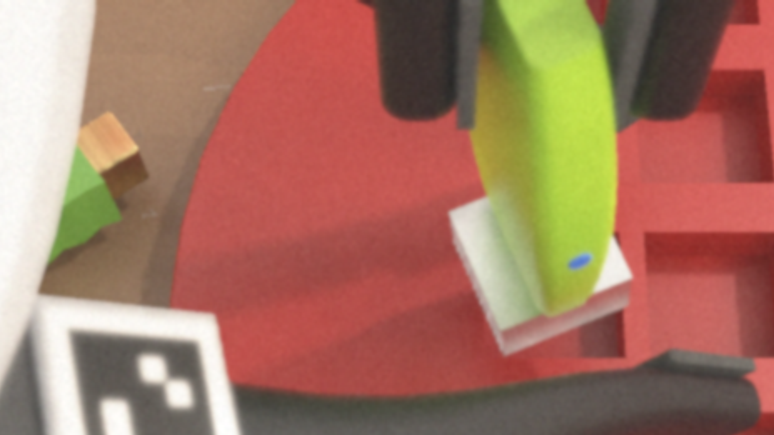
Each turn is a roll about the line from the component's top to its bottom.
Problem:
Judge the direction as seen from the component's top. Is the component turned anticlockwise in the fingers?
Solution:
Yes
